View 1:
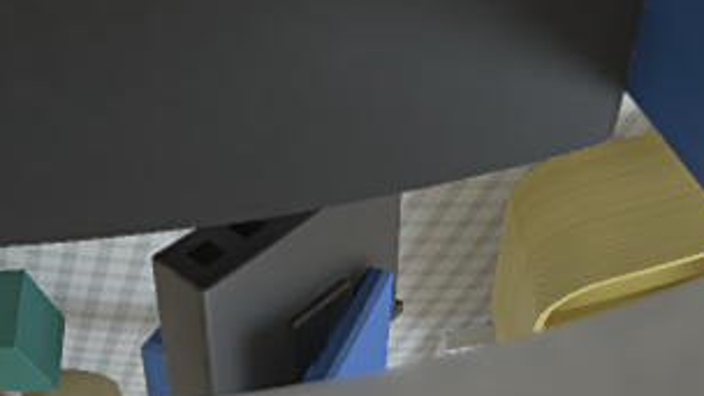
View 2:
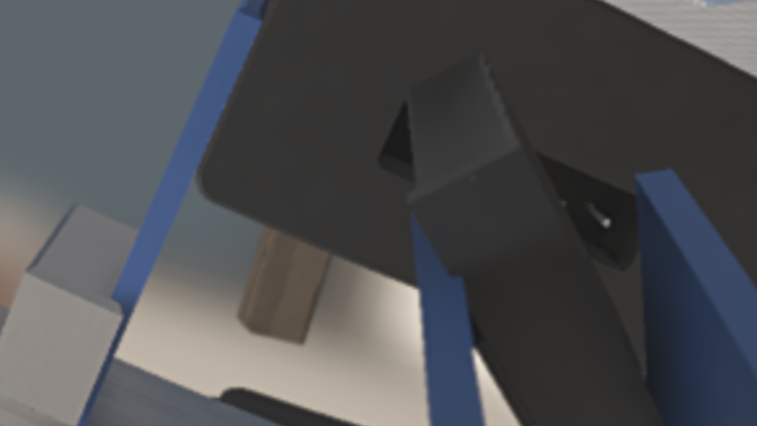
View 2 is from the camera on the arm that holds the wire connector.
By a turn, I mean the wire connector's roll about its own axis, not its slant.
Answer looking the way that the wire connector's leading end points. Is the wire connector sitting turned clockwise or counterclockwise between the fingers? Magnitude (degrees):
20° counterclockwise
